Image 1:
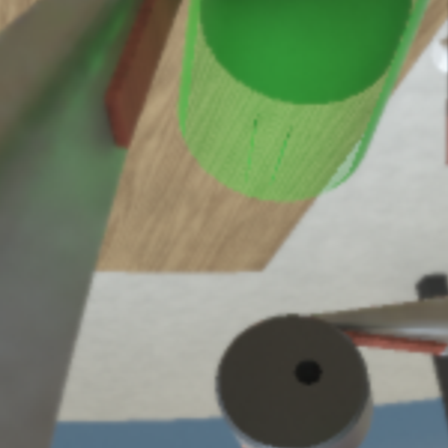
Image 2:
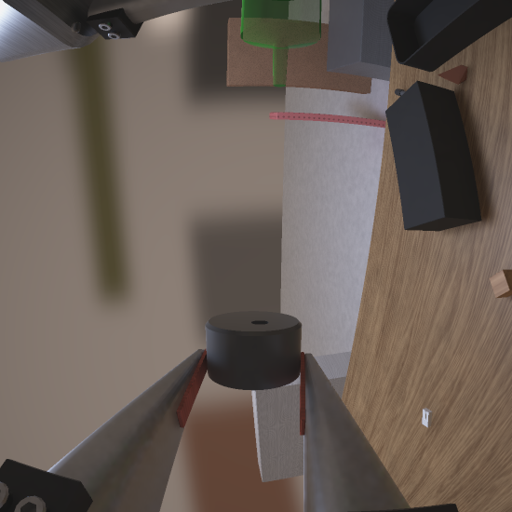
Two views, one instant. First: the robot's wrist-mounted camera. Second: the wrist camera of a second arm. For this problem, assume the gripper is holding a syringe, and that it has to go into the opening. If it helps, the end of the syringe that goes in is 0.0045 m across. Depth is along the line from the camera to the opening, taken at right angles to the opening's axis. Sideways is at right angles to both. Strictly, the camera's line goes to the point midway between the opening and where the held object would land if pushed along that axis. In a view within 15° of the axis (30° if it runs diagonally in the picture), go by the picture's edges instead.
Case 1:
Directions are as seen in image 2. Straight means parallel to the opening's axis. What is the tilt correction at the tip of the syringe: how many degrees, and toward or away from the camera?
14° toward the camera
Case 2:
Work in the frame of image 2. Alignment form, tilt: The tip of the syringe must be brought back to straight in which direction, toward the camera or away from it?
The tip must be brought back 14° toward the camera.
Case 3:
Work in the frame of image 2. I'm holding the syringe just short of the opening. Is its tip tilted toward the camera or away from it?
Away from the camera.
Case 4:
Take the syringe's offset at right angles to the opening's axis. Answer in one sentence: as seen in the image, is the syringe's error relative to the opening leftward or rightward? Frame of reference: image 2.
Its error is rightward.
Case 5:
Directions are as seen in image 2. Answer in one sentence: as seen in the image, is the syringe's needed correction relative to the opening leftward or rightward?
Its needed correction is leftward.
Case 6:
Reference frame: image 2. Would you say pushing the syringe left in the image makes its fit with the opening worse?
No
